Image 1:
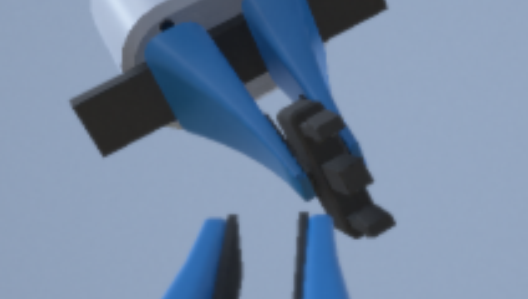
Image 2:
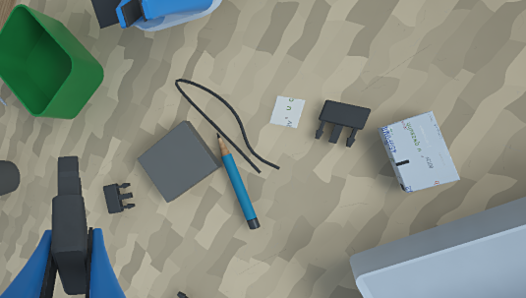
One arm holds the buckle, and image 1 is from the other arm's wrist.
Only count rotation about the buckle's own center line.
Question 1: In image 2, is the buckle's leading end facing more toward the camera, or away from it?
Away
